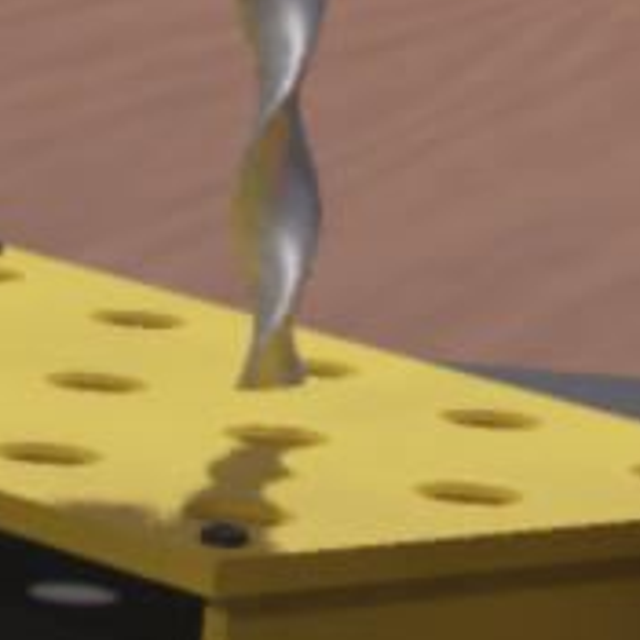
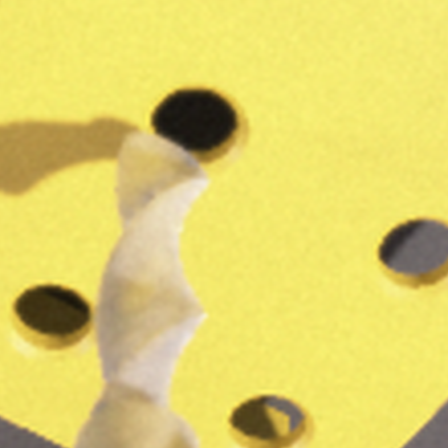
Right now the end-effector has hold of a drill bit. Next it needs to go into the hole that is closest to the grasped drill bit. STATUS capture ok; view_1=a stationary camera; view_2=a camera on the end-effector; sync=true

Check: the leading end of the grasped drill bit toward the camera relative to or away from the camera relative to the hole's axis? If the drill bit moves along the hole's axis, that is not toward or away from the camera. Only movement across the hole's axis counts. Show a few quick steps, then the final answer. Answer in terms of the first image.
The first image: leading end at (271, 385), hole at (276, 436)
The second image: leading end at (164, 159), hole at (194, 132)
Let g be the gap along the axis, d the offset away from the first image's camera, and s the offset to the right in the first image
s ≈ -0.9 mm
In the first image it looks 5.0 mm out along the axis: 0.98 g + 0.18 d = 5.0
In the second image it looks -3.0 mm across the axis (right is positive): 0.96 d + 0.27 s = -3.0
Solving: g = 5.6 mm, d = -2.9 mm
Final answer: toward
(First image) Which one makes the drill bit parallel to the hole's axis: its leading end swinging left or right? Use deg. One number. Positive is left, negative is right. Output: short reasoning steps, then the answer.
Leading end at (271, 385)
30 mm back along its center line: (278, 89)
If it were straight, that would be at (294, 90)
The difference has a component of 15.8 px left
At about 10.07 px/mm, that's 15.8 / 10.07 = 1.6 mm
Its back end leans asin(1.6 / 30) = 3° that way, so its leading end points right
Final answer: 3
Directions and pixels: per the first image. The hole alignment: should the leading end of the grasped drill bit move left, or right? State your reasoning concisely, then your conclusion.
Leading end at (271, 385), hole at (276, 436)
Gap along the axis ≈ 5.6 mm
Pushed straight in, it lands at (266, 440)
Its miss has a component of 8.8 px left
Scale that way ≈ 9.93 px/mm
Offset = 8.8 / 9.93 = 0.9 mm
Final answer: right
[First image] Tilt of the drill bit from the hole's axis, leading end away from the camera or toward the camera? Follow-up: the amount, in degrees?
away, 1 degree
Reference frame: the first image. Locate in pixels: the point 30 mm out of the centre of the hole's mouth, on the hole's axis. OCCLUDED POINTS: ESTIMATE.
(299, 142)
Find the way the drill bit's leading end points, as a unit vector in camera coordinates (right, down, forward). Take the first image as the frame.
[-0.04, 0.97, 0.22]
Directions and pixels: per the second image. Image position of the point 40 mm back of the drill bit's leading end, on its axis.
(140, 410)
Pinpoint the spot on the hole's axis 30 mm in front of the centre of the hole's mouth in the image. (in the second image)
(194, 307)
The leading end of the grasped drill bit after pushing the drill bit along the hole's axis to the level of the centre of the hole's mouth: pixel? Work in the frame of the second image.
(165, 131)
